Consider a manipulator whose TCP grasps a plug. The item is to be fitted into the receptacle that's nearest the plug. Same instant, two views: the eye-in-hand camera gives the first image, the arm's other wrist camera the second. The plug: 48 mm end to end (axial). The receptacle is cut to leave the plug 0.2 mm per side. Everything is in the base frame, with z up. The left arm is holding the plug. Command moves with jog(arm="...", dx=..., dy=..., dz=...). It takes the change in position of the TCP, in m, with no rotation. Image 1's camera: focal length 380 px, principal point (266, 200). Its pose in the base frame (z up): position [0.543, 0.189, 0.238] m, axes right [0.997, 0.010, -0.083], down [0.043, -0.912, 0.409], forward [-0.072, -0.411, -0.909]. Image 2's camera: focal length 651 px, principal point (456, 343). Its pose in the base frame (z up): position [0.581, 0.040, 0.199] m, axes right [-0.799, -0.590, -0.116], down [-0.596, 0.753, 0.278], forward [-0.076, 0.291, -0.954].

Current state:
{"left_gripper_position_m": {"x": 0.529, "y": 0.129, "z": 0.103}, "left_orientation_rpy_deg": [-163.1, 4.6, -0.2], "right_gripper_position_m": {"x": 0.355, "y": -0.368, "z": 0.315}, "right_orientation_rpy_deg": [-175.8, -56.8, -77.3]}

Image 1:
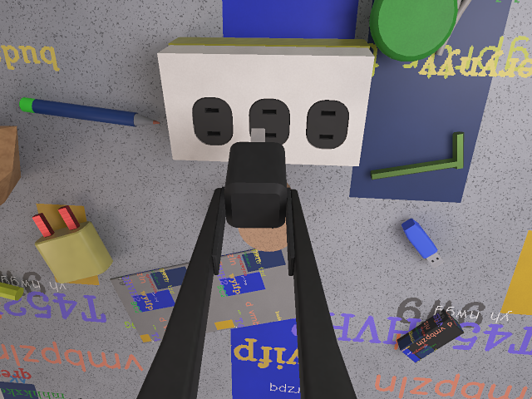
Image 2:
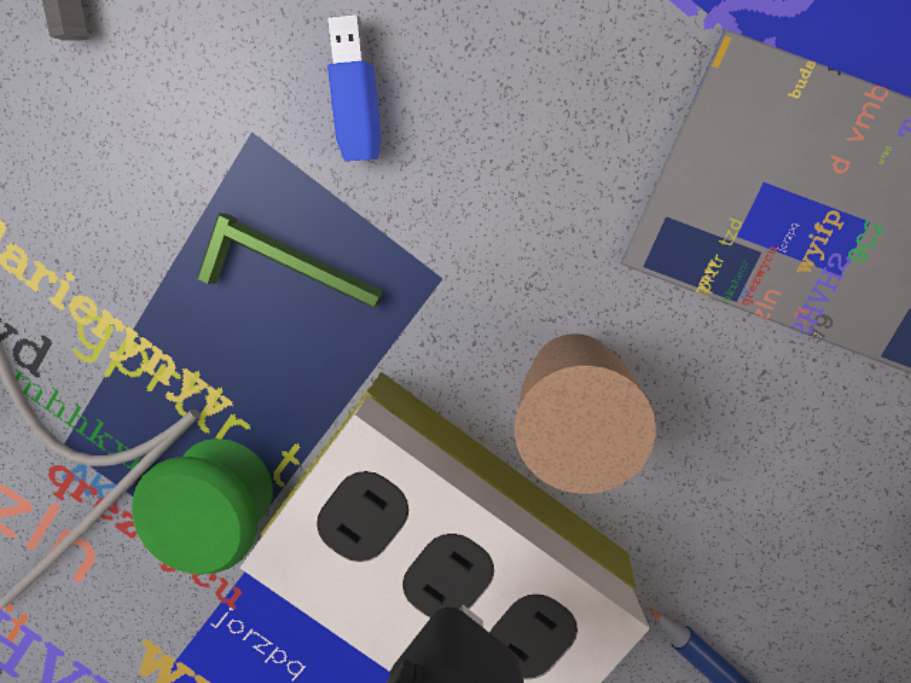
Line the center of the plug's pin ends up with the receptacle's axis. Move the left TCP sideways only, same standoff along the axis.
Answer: jog(arm="left", dx=0.003, dy=0.000, dz=0.000)
